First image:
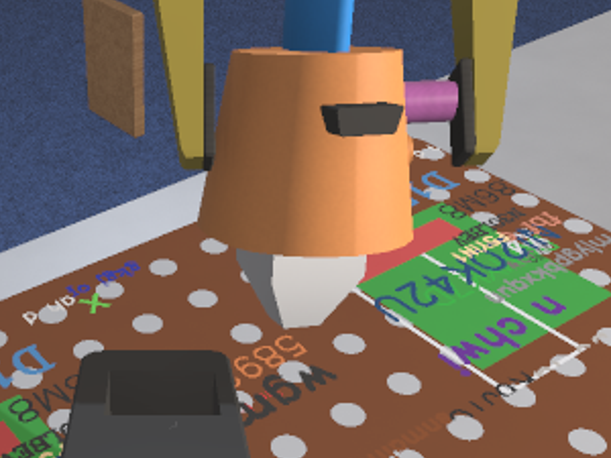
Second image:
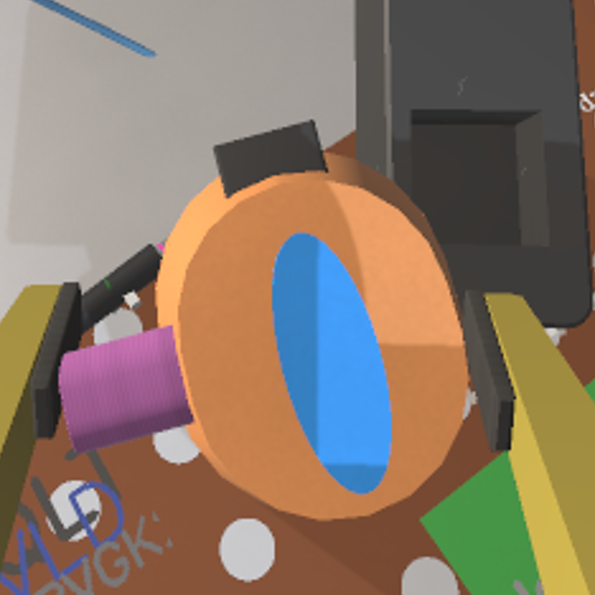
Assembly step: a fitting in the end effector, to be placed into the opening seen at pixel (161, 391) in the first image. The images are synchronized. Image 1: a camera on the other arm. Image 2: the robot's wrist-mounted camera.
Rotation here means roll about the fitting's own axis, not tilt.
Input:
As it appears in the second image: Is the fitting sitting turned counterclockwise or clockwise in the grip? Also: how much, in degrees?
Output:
counterclockwise, 16°

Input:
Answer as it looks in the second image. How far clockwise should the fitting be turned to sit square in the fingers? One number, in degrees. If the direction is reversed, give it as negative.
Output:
16

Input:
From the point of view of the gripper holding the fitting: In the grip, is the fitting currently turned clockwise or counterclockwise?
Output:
counterclockwise

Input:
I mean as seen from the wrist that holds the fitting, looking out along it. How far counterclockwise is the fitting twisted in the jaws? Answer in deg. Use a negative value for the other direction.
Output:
16

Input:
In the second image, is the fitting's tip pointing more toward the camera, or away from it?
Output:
away
